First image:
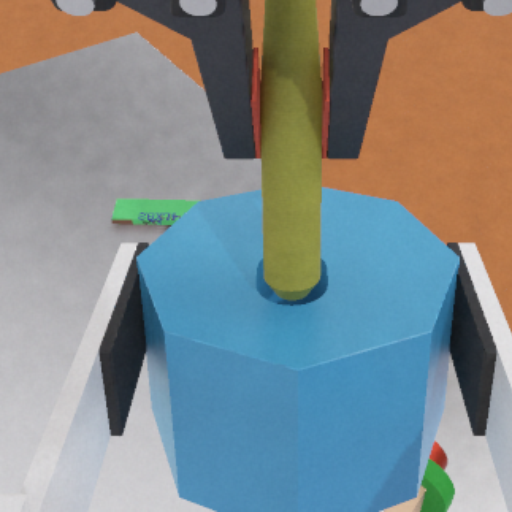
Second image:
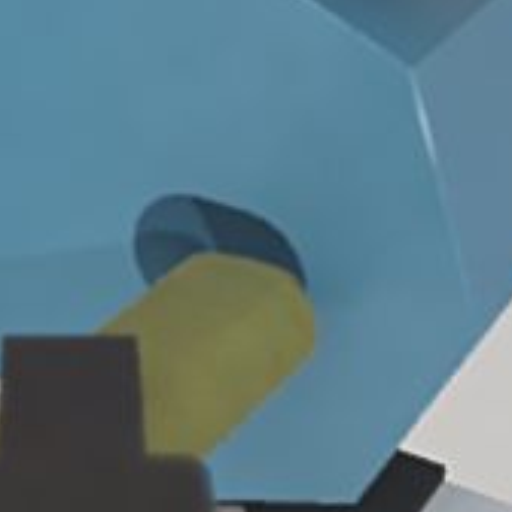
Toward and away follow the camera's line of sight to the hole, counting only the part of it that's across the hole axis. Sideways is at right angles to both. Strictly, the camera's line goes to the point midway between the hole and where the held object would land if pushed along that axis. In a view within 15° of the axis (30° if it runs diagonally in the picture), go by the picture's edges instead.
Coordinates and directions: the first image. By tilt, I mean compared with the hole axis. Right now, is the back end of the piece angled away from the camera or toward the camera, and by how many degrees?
Away from the camera, 3 degrees
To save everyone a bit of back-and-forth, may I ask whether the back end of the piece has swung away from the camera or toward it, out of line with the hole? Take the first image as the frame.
Away
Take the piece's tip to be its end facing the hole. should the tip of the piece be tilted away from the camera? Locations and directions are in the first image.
yes
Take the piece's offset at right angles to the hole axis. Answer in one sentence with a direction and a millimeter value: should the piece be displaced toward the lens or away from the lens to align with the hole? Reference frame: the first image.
It should be displaced 6.3 mm away from the lens.
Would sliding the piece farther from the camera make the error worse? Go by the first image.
No
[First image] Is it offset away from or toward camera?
Toward
